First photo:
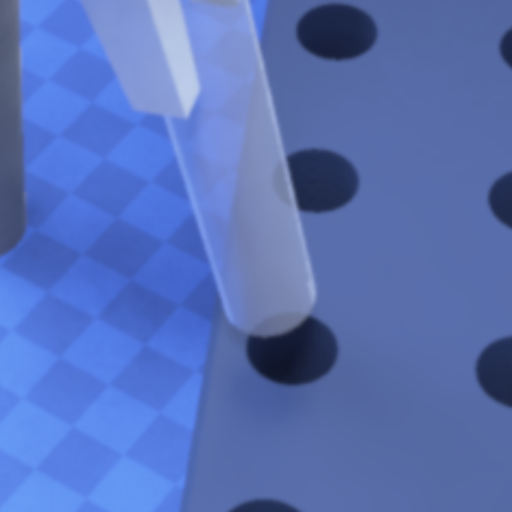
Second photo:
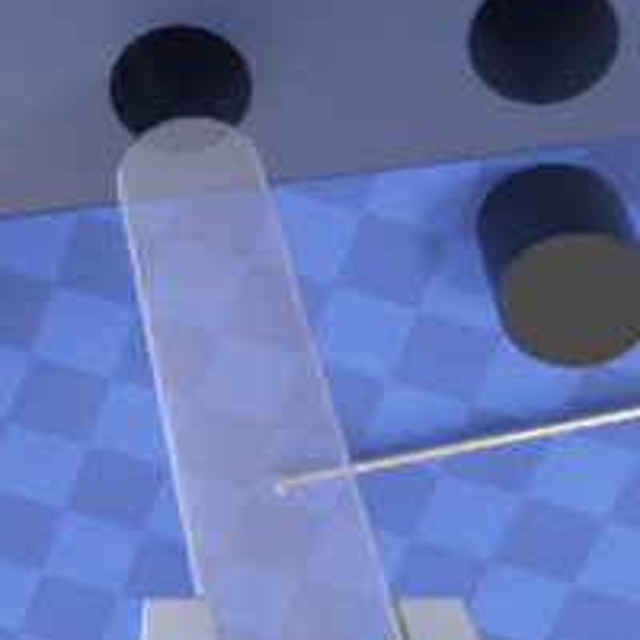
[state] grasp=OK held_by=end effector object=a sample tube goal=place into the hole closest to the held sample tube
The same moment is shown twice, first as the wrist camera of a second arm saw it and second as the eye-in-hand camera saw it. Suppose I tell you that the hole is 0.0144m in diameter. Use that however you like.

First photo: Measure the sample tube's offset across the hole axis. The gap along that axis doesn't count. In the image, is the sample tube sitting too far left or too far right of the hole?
Left

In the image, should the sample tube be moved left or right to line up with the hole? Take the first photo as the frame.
Right

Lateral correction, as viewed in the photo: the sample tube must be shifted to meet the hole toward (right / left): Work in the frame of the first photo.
Right

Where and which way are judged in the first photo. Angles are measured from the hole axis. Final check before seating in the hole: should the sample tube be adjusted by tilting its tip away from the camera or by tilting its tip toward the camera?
It should be adjusted by tilting its tip 5° toward the camera.

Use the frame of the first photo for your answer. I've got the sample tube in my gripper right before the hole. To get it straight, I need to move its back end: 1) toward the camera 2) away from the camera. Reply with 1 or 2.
2

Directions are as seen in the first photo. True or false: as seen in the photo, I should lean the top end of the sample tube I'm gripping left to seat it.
False

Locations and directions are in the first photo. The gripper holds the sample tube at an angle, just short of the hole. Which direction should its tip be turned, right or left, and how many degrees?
Left, 10 degrees
